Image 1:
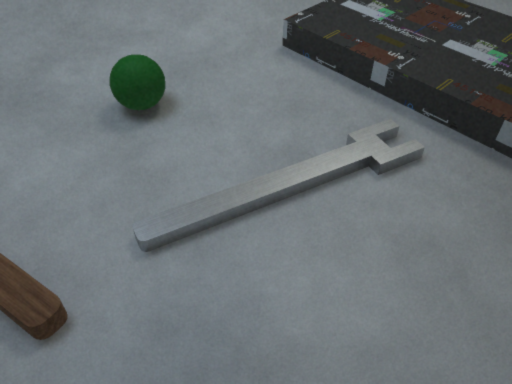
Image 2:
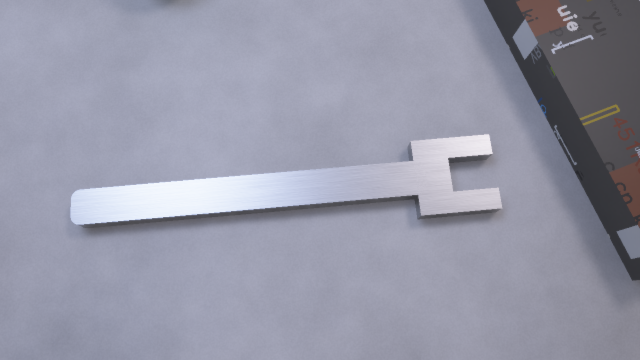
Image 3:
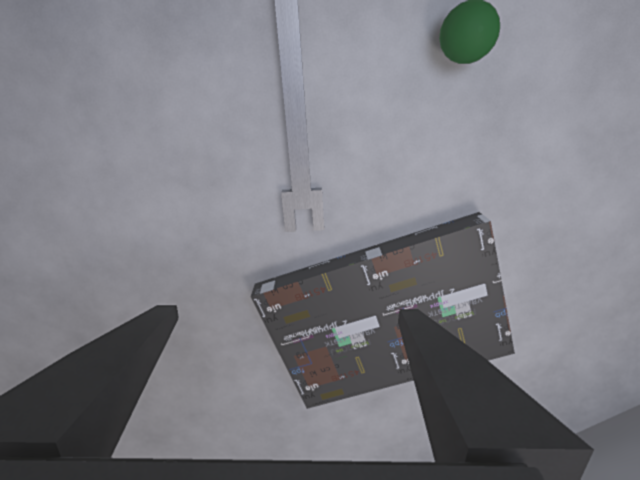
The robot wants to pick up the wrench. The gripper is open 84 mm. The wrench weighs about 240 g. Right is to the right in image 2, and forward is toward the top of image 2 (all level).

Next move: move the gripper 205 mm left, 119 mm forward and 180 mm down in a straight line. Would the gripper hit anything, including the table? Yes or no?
No
